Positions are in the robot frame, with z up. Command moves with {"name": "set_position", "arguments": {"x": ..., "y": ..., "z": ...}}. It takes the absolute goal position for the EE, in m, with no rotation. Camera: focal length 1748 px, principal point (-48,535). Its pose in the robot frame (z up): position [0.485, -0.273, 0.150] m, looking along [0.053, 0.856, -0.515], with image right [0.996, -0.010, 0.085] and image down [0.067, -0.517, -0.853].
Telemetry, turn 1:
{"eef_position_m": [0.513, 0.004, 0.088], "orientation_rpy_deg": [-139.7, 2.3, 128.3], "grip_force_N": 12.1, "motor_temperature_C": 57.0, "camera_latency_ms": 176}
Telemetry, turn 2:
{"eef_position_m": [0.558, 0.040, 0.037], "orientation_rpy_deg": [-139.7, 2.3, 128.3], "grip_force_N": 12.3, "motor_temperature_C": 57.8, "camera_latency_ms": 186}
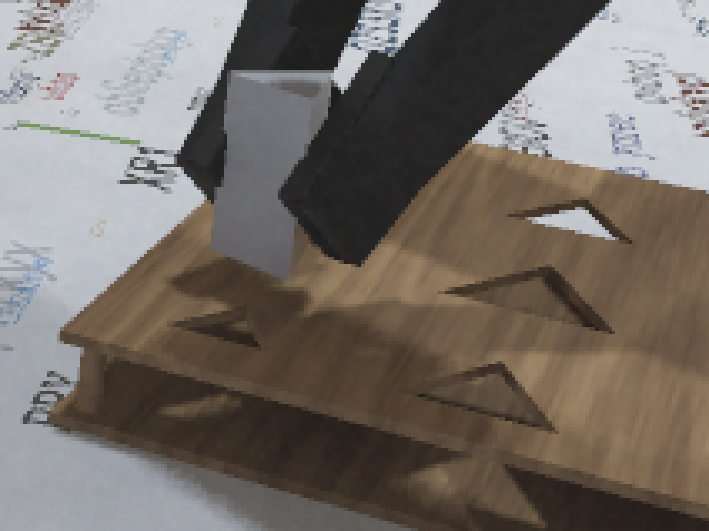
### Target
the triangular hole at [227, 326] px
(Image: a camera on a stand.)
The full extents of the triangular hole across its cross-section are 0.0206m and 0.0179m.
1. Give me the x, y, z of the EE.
[0.558, 0.040, 0.037]
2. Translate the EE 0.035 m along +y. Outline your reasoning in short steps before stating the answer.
Now at [0.558, 0.040, 0.037]
Move by [0.000, 0.035, 0.000]
x: 0.558 + 0.000 = 0.558
y: 0.040 + 0.035 = 0.075
z: 0.037 + 0.000 = 0.037
Answer: {"name": "set_position", "arguments": {"x": 0.558, "y": 0.075, "z": 0.037}}
